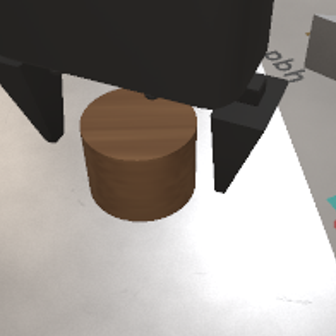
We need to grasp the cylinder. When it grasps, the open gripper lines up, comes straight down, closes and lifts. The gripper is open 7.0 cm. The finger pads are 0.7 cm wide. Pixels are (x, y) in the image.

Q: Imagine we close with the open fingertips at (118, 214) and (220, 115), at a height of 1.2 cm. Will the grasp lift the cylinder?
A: Yes
